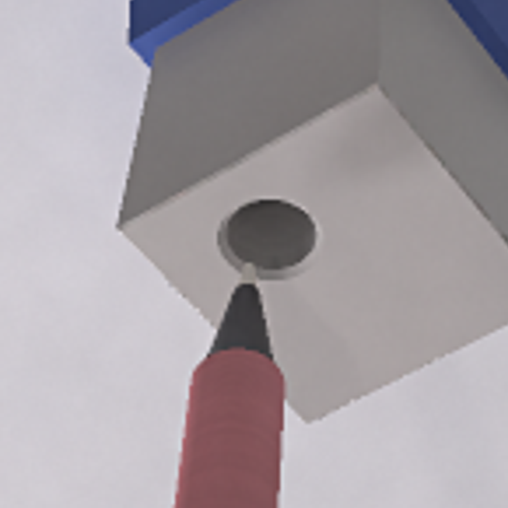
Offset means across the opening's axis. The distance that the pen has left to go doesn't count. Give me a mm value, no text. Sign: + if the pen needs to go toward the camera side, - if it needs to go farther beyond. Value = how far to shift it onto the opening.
-3
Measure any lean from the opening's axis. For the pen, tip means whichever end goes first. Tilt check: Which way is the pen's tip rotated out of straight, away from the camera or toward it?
The tip is rotated 4° away from the camera.
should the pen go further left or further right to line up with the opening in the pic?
further right
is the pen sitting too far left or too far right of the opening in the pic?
too far left
